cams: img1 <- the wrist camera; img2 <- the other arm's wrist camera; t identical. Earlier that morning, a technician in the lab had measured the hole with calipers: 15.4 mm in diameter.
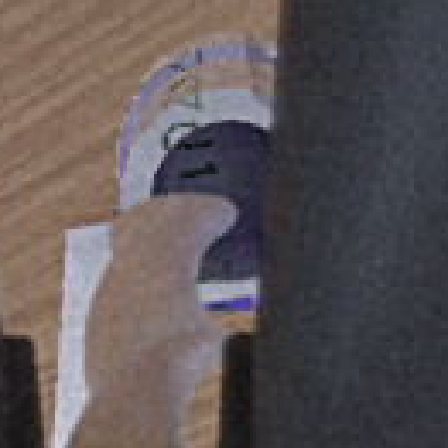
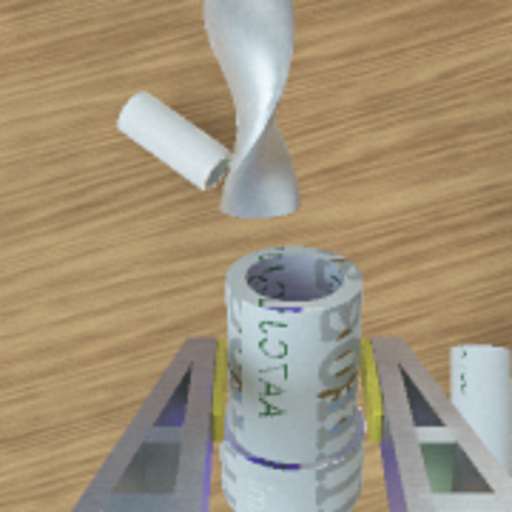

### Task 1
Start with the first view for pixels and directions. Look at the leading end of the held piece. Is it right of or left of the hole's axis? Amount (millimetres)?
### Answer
Left, 5 mm

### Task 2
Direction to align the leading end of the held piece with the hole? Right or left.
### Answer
Right

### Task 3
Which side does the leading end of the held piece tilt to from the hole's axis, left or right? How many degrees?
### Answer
Right, 1°

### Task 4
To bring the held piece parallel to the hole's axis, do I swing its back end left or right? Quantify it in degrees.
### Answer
Right, 1°

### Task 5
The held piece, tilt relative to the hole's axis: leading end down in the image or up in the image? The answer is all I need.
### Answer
Up

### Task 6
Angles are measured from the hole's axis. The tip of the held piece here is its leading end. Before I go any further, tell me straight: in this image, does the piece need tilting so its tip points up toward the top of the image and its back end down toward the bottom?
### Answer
No
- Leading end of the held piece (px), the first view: [172, 222]
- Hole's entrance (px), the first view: [230, 202]
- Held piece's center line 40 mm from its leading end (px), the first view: [151, 402]
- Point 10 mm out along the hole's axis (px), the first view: [230, 219]
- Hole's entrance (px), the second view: [294, 277]
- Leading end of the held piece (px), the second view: [261, 207]
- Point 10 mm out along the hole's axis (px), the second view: [295, 218]
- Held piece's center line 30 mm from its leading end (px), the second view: [249, 21]
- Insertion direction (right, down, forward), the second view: [0.00, 0.92, 0.40]
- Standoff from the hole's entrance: 11 mm
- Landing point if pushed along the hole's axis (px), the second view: [261, 274]
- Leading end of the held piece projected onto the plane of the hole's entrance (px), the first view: [175, 202]

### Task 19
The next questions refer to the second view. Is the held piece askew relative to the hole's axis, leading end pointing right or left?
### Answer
Right

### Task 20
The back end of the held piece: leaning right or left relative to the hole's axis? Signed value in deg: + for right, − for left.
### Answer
-3
